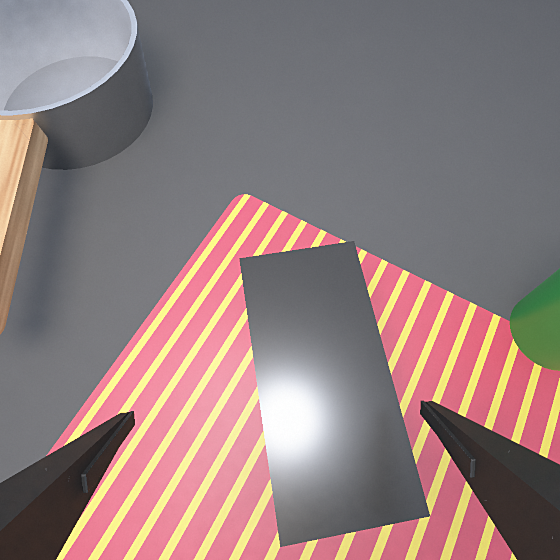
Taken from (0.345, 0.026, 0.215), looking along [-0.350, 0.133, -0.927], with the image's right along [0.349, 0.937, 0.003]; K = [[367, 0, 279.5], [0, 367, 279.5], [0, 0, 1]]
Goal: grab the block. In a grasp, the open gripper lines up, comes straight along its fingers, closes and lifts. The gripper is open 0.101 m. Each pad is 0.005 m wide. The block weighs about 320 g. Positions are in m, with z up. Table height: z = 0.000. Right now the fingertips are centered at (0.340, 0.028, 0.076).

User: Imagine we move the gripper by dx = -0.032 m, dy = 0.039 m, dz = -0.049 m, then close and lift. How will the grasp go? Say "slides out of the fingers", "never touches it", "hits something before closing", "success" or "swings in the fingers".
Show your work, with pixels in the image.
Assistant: Open fingertips: (229, 330) and (422, 323)
Their height above the table: 0.028 m
Way in: clear.
The fingers overlap it by 0.026 m from their tips.
Width at the pads: 0.059 m
Once gripped, the pads press on it head-on.
Weight: about 320 g
Center of mass: (317, 378)
The pads can hold that.
Answer: success
